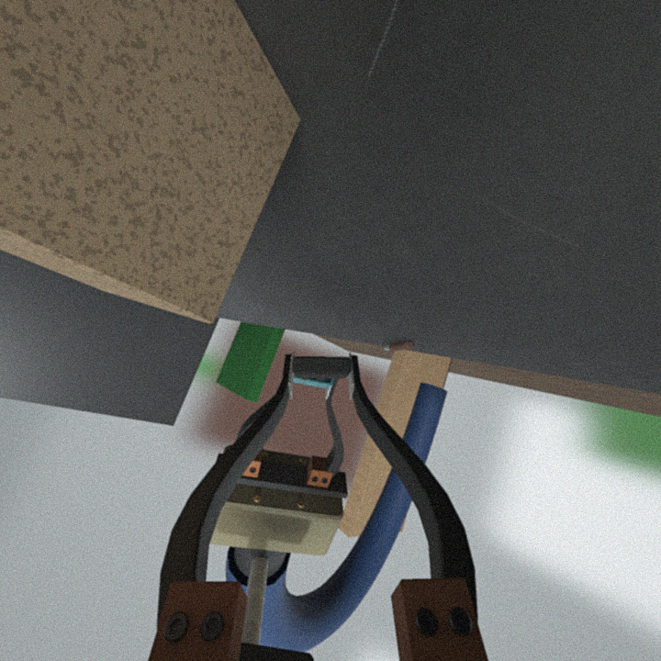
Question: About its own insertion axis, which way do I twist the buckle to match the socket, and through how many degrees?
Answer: Clockwise, through 9 degrees.
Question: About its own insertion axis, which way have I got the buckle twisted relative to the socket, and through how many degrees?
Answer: Counterclockwise, through 9 degrees.
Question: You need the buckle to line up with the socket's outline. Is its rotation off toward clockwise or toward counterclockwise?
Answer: It's off toward counterclockwise.
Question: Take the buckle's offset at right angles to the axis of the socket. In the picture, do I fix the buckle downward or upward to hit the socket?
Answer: Fix it upward in the picture.
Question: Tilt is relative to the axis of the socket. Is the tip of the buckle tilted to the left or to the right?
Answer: The tip is tilted to the right.
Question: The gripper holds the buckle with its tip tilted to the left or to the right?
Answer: The tip is tilted to the right.
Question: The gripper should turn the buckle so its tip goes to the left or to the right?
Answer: So the tip goes to the left.
